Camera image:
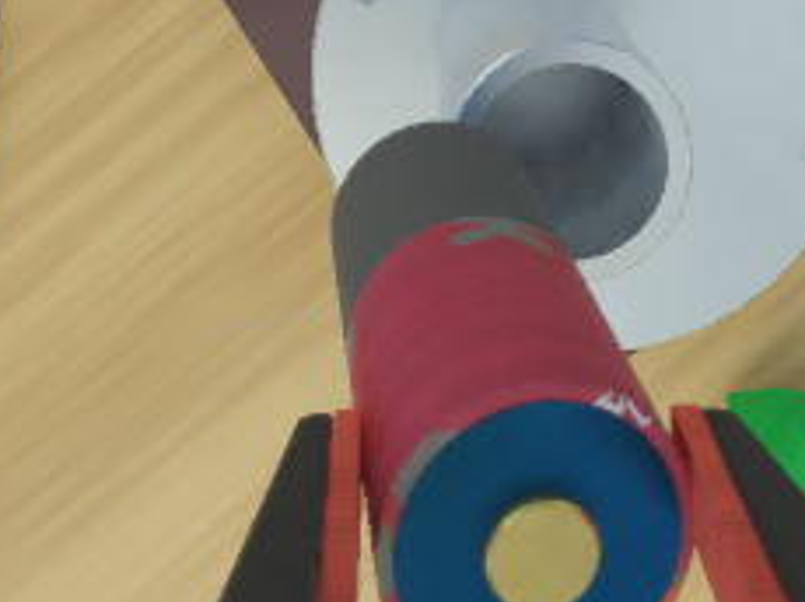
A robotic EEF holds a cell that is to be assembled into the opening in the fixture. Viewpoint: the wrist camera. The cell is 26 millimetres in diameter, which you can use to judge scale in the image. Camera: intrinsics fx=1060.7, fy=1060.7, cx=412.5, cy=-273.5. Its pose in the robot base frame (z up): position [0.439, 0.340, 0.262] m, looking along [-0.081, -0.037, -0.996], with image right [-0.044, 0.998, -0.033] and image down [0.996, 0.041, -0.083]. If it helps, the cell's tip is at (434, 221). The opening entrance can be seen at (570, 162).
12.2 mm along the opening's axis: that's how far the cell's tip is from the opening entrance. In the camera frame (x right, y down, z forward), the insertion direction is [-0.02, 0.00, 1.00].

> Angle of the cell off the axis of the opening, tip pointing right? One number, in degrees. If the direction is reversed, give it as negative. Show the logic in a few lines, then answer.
Tip at (434, 221)
50 mm back along its center line: (540, 546)
If it were straight, that would be at (457, 518)
The difference has a component of 74.1 px right
At about 12.87 px/mm, that's 74.1 / 12.87 = 5.8 mm
Its back end leans asin(5.8 / 50) = 7° that way, so its tip points left
Answer: -7
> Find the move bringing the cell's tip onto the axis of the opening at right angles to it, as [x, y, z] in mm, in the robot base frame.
[-3.2, 18.9, -0.8]
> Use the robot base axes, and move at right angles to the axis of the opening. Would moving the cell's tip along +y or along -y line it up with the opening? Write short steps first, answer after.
Move right ≈ 19.0 mm, along [-0.27, 0.96, -0.03]
Move farther from the camera ≈ 2.2 mm, along [0.96, 0.27, -0.09]
y: 19.0 × 0.96 + 2.2 × 0.27 = 18.8 mm
Answer: +y
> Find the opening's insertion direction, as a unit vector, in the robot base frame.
[-0.08, -0.05, -1.00]
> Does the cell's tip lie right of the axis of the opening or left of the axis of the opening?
Left
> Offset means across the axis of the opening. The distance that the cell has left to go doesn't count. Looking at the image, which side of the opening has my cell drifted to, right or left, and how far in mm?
Left, 19.0 mm
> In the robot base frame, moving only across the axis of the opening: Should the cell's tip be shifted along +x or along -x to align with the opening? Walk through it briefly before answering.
Move right ≈ 19.0 mm, along [-0.27, 0.96, -0.03]
Move farther from the camera ≈ 2.2 mm, along [0.96, 0.27, -0.09]
x: 19.0 × -0.27 + 2.2 × 0.96 = -3.0 mm
Answer: -x
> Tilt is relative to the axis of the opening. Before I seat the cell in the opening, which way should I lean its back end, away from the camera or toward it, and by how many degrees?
Toward the camera, by 5 degrees.
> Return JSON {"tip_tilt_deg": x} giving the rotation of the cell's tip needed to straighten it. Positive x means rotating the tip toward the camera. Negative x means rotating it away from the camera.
{"tip_tilt_deg": -5}
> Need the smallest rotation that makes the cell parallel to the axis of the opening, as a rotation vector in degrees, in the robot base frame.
[8, -3, 0]
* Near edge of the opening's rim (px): (547, 66)
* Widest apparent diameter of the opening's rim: 198 px
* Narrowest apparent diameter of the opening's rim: 195 px
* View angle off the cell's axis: 29°
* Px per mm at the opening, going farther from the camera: 7.3
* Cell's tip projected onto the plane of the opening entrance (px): (430, 180)
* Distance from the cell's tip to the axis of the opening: 19.2 mm
